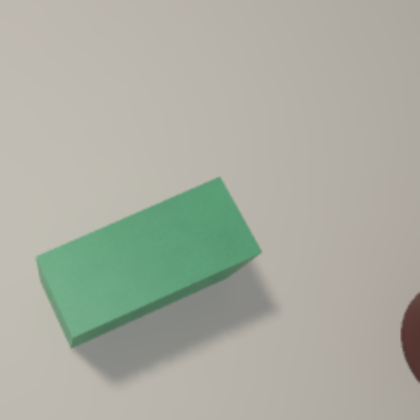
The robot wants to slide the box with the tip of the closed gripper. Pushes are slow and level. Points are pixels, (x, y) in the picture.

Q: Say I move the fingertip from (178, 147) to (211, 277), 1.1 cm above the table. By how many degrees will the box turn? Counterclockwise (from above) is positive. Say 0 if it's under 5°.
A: -47
